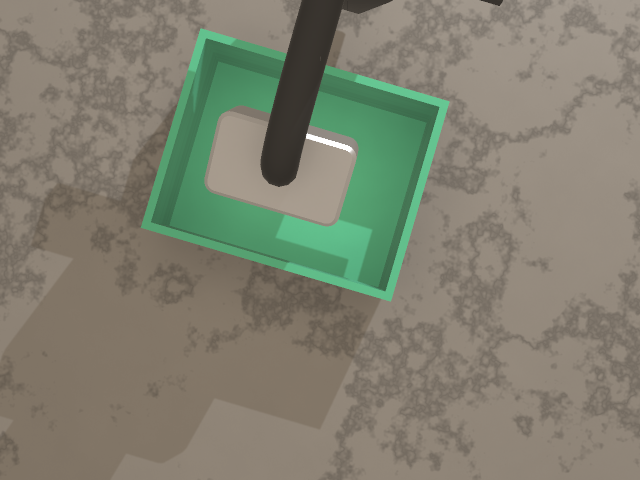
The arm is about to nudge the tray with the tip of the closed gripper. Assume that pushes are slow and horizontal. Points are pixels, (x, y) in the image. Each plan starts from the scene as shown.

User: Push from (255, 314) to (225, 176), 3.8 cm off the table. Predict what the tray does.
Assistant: It slides, and turns clockwise by about 25° (seen from above).

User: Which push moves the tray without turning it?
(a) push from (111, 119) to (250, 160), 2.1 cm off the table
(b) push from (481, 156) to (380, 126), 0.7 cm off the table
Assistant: (a)

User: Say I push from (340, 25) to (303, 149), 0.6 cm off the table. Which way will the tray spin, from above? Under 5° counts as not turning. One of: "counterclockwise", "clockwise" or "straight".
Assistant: straight

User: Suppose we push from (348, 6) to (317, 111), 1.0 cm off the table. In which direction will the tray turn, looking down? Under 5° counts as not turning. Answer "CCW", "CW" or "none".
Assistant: none

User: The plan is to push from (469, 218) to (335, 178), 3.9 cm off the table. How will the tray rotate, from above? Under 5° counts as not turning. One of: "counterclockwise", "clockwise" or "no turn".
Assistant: no turn

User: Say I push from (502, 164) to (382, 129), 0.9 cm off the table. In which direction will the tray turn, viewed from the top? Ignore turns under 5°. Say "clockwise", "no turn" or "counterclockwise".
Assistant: counterclockwise

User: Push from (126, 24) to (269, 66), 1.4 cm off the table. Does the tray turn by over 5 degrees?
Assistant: Yes.

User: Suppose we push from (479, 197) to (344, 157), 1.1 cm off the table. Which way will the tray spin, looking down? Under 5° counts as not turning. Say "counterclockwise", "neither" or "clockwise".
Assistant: counterclockwise

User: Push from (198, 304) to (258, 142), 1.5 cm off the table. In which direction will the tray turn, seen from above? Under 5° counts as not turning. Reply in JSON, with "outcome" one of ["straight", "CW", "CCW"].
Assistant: {"outcome": "CW"}

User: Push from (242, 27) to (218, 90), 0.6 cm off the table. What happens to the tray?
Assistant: It slides, and turns counterclockwise by about 15° (seen from above).
